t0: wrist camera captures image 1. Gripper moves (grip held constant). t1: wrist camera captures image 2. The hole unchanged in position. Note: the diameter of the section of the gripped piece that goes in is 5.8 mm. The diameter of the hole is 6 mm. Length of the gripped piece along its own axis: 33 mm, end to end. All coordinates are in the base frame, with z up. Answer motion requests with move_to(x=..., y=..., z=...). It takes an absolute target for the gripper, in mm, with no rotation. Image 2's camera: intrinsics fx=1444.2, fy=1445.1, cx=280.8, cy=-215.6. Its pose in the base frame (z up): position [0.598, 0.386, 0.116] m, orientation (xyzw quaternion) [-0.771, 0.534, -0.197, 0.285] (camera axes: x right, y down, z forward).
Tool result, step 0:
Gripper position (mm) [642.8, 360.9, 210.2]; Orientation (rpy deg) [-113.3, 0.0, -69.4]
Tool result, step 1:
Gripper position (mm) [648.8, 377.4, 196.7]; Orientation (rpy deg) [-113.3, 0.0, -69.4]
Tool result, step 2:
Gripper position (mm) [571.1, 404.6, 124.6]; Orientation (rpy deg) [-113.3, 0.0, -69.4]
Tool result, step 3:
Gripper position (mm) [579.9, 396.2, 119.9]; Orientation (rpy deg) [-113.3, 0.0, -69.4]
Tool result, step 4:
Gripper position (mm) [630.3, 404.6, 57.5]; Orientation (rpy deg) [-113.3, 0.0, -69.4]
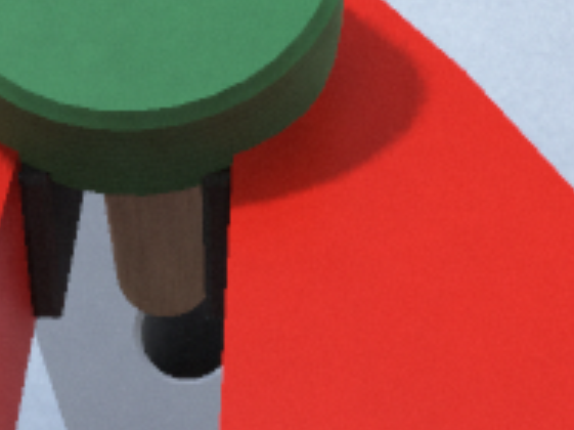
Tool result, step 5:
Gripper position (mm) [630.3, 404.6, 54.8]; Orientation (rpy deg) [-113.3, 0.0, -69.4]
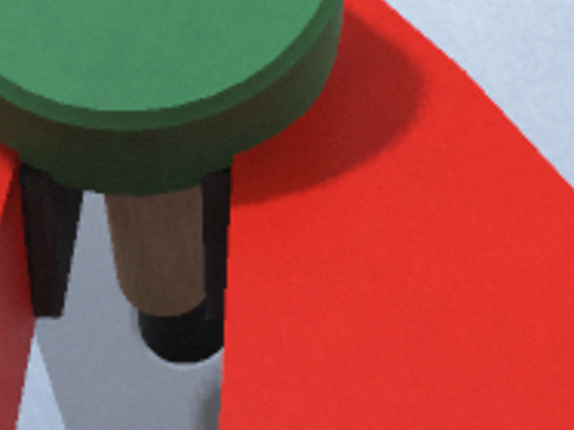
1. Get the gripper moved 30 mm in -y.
move_to(x=630.3, y=374.6, z=54.8)
